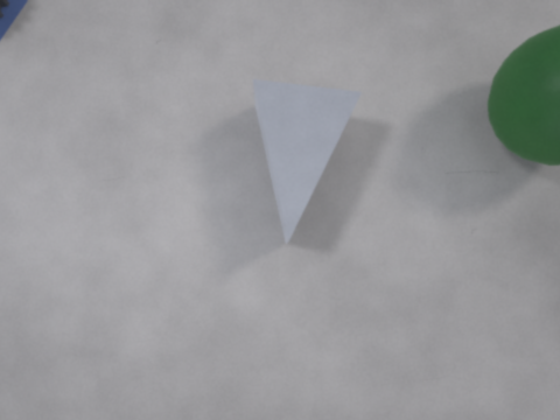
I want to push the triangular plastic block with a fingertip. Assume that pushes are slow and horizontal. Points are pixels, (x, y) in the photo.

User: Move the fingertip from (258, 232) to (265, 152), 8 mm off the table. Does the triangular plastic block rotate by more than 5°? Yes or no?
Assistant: No
